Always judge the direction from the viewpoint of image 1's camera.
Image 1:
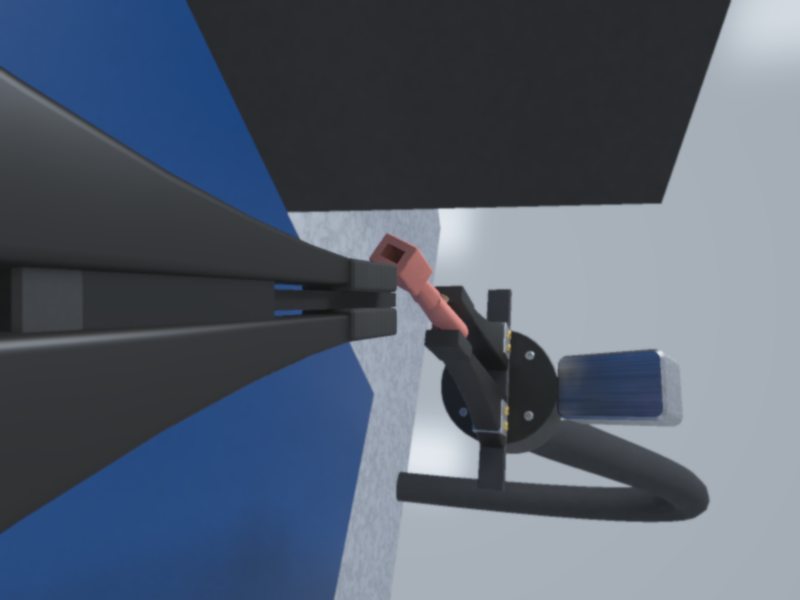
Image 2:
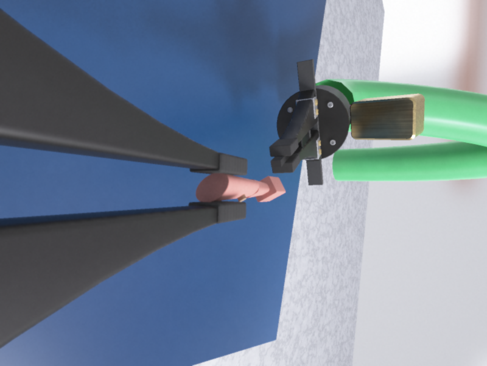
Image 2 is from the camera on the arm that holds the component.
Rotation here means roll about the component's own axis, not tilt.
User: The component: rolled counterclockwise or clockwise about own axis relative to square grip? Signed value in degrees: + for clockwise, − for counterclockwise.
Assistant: 29

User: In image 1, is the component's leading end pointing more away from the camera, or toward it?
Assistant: toward

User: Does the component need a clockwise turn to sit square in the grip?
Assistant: no
